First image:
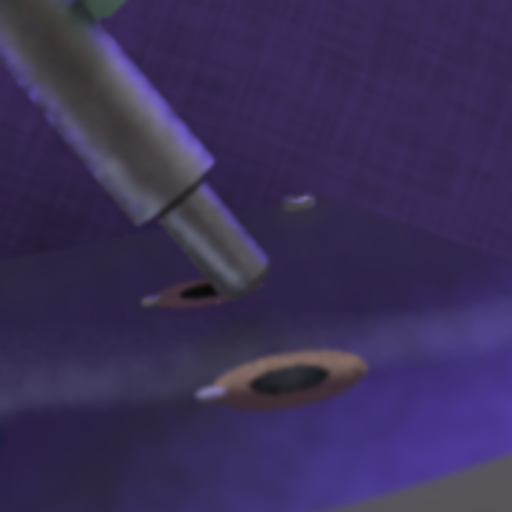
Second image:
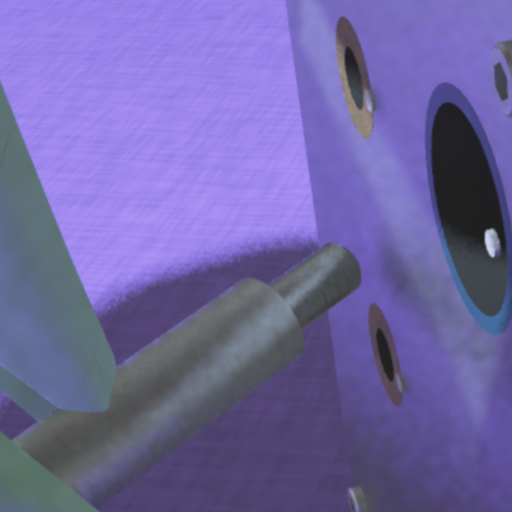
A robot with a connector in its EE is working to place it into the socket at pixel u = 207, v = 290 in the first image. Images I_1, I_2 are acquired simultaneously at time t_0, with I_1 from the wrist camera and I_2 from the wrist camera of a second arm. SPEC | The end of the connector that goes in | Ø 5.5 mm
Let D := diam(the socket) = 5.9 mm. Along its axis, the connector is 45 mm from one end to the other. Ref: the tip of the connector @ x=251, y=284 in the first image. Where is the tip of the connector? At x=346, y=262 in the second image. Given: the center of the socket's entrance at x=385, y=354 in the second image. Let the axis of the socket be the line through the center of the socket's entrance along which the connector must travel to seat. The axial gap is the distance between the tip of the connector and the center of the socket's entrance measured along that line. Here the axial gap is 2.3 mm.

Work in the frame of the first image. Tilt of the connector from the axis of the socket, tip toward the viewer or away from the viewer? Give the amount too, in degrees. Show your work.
If it were straight, the connector would be seen about 76° from end-on
It's seen about 79° from end-on
Its rear end leans 79 - 76 = 3° away from the viewer, so its tip points toward the viewer
Final answer: Toward, 3 degrees
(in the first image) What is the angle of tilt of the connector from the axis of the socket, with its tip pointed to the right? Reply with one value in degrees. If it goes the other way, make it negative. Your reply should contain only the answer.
30
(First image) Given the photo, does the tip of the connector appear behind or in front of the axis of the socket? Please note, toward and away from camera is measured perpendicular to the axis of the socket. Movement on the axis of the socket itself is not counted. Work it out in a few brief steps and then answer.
The first image: tip at x=251, y=284, socket at x=207, y=290
The second image: tip at x=346, y=262, socket at x=385, y=354
Let g be the gap along the axis, d the offset away from the first image's camera, and s the offset to the right in the first image
s ≈ 4.3 mm
In the first image it looks -0.2 mm out along the axis: 0.97 g + 0.25 d - 0.01 s = -0.2
In the second image it looks -10.1 mm across the axis (down is positive): 0.73 d - 0.68 s = -10.1
Solving: g = 2.4 mm, d = -9.8 mm
Final answer: In front
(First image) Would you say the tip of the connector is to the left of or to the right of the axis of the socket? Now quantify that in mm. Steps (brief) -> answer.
Tip at x=251, y=284, socket at x=207, y=290
Gap along the axis ≈ 2.3 mm
Pushed straight in, it lands at x=255, y=308
Its miss has a component of 44.5 px to the right
Scale that way ≈ 10.39 px/mm
Offset = 44.5 / 10.39 = 4.3 mm
Final answer: Right, 4.3 mm
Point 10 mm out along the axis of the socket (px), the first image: x=191, y=195
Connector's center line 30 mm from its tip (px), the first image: x=41, y=32
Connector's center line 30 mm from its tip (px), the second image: x=118, y=428
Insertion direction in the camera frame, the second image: [0.92, -0.25, 0.31]
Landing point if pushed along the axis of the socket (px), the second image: x=368, y=257
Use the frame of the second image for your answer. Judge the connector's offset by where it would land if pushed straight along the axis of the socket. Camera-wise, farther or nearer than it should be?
Nearer
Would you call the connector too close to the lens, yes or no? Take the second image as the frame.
Yes
